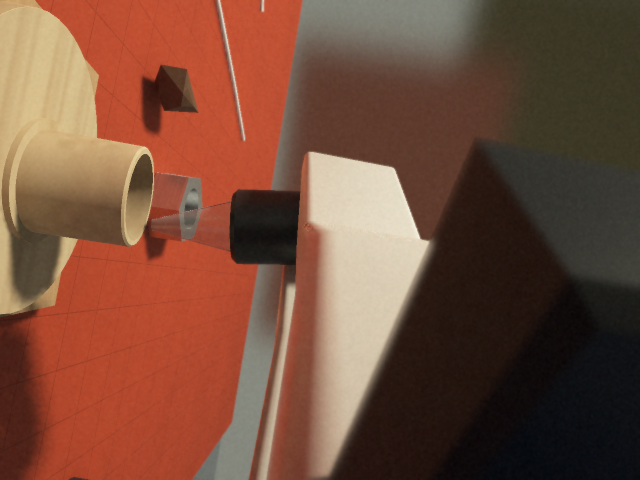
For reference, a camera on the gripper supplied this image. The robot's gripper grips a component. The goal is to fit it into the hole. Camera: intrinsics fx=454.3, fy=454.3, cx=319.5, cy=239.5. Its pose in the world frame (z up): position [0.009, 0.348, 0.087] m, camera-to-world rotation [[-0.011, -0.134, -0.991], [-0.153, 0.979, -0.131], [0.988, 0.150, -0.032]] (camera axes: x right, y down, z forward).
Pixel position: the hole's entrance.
[140, 197]
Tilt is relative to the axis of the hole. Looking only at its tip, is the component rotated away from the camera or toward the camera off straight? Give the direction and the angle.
Away from the camera, 2°
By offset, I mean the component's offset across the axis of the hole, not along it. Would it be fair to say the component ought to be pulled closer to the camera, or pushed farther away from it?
pulled
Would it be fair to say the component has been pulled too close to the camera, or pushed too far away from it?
pushed
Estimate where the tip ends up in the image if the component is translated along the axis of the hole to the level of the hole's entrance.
[145, 223]
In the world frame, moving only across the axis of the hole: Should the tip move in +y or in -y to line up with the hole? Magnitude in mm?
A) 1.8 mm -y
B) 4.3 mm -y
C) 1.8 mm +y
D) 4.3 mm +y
B
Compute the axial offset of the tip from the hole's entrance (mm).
1.5
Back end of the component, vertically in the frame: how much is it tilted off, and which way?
8°, up
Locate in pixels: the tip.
[152, 224]
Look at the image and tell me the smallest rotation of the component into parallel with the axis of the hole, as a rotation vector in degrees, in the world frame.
[-8, -3, -1]
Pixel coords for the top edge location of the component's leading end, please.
[152, 219]
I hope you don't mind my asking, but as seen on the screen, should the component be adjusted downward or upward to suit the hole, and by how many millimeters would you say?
Upward, 5.3 mm
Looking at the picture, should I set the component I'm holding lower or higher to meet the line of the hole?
higher
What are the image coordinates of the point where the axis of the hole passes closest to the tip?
[148, 198]
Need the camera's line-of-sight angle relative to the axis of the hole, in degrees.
75
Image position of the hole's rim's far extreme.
[150, 200]
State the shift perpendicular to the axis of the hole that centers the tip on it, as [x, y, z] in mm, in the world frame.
[7.8, -4.3, 1.2]
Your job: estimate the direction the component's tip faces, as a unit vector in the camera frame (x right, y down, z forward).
[-1.00, -0.02, -0.10]
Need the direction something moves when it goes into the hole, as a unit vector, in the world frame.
[0.16, 0.01, -0.99]
